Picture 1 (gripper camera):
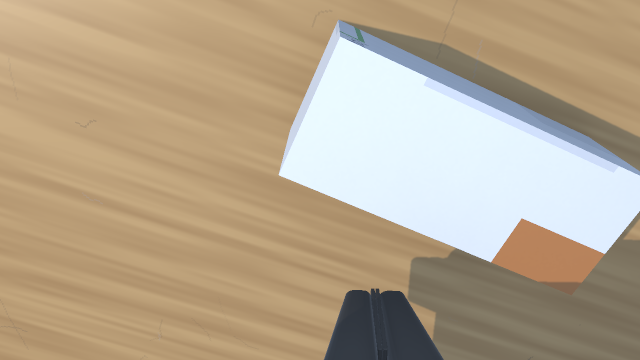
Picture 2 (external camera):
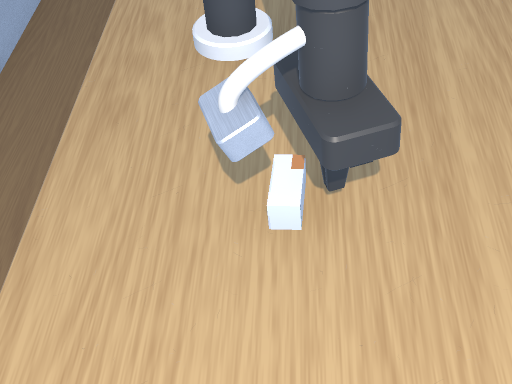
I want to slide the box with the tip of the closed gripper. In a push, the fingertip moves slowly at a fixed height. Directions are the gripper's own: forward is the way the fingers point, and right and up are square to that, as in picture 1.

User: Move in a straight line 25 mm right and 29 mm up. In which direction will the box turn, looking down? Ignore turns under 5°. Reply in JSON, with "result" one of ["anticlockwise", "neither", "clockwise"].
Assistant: {"result": "anticlockwise"}
